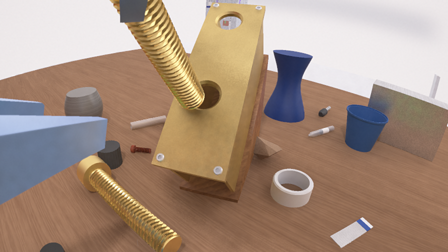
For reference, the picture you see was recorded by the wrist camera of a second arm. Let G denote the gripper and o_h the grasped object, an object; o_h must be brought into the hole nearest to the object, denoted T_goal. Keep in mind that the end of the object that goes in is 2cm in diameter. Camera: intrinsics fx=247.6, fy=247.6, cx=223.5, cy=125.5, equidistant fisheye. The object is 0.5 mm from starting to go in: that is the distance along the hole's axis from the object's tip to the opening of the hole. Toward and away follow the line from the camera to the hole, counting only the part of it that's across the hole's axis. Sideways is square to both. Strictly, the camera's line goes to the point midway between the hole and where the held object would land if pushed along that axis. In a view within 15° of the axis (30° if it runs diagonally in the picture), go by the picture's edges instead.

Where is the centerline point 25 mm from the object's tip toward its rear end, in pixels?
(181, 79)
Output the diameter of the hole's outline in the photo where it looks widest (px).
30
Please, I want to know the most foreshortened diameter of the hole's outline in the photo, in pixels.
25
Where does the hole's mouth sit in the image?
(204, 94)
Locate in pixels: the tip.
(191, 98)
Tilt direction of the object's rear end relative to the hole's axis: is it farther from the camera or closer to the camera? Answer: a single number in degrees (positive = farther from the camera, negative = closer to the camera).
-1
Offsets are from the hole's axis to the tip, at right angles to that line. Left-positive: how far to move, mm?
-9.3 mm
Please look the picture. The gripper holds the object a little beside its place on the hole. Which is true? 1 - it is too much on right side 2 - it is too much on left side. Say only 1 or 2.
2
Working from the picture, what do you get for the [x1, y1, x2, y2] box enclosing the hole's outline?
[190, 82, 219, 107]
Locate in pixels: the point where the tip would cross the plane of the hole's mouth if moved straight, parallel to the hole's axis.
(191, 98)
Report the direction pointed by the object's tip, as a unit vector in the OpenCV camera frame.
[0.15, 0.37, 0.92]
